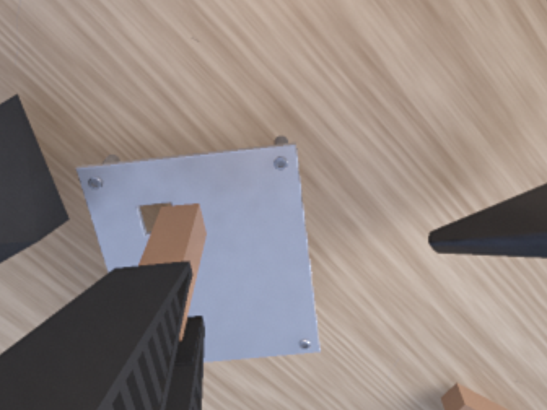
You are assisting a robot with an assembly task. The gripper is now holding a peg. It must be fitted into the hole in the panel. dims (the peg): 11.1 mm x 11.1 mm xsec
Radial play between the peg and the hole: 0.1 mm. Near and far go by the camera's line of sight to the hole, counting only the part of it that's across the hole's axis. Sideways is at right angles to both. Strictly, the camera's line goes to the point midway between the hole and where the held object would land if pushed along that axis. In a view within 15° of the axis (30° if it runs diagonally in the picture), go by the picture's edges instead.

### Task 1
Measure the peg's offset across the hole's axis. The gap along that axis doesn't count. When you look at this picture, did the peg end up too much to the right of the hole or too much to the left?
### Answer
right

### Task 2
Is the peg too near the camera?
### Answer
Yes

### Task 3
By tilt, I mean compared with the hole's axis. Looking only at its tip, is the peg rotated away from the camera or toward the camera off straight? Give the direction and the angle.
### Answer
Toward the camera, 5°
